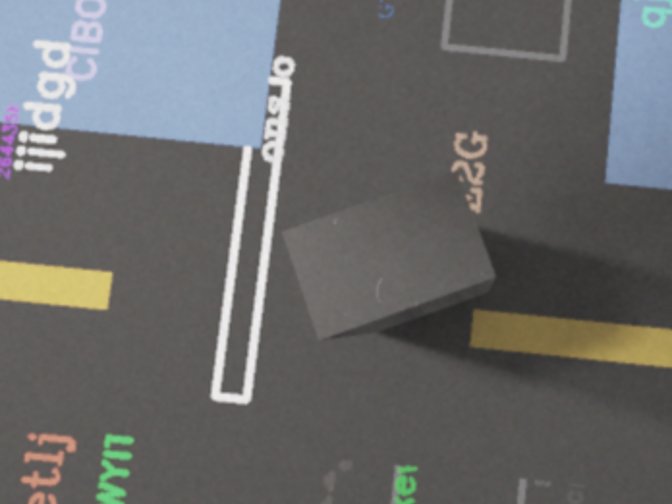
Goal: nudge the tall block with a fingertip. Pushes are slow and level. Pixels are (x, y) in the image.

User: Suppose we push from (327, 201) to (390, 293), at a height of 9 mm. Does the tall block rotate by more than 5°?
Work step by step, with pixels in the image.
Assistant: In the image, it goes mostly down.
The center of mass is at (407, 268). Projected to the push's height, it's at (417, 276).
The push's line passes left of the center of mass.
Pushing down, left of the center of mass, turns it counterclockwise.
Answer: Yes.
